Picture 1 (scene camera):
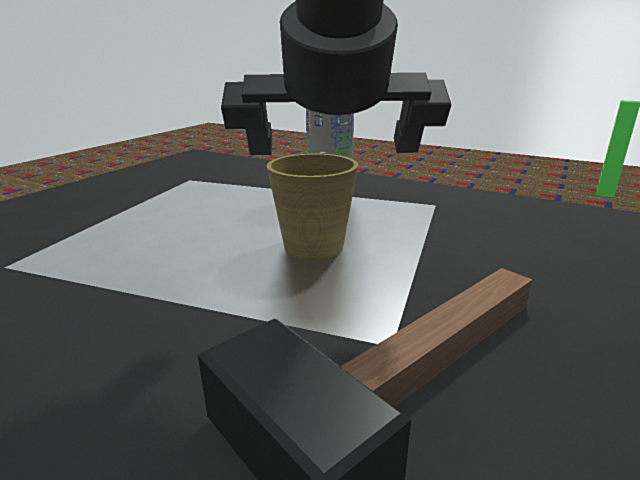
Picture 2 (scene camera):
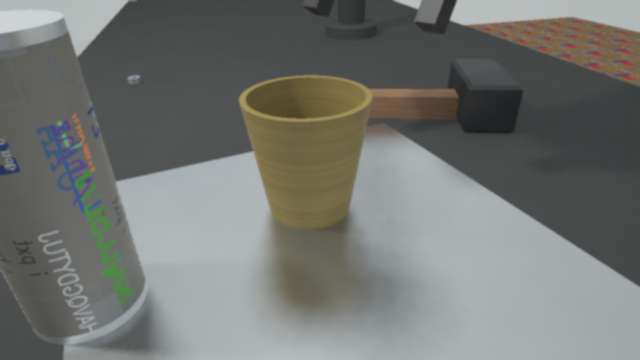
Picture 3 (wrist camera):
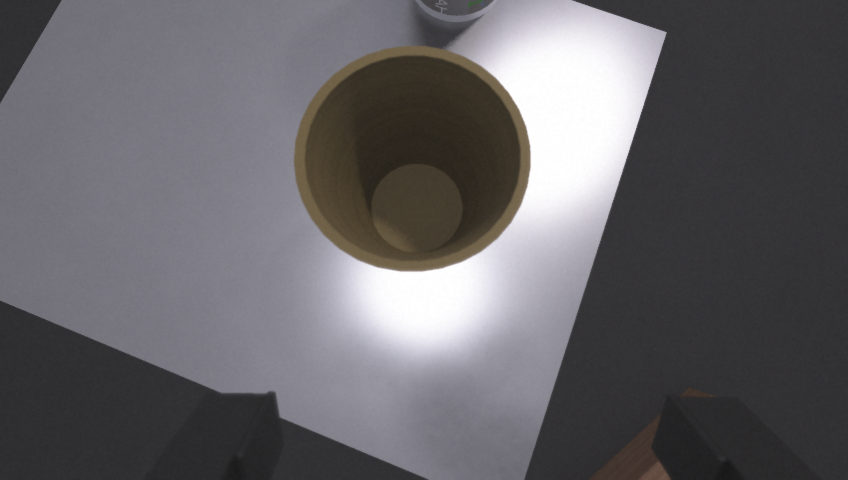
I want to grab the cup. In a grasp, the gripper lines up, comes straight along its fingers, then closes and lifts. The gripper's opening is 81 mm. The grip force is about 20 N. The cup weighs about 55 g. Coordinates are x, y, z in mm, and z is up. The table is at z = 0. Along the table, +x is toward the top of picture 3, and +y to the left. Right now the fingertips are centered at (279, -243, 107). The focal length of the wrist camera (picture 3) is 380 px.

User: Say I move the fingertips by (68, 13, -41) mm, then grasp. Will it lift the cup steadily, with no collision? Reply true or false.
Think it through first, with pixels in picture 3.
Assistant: Open fingertips: (299, 173) and (531, 175)
Their height above the table: 65 mm
Way in: clear.
The fingers overlap it by 17 mm from their tips.
Width at the pads: 75 mm
Once gripped, the pads press on it head-on.
Weight: about 55 g
Center of mass: (415, 189)
The pads can hold that.
Answer: true
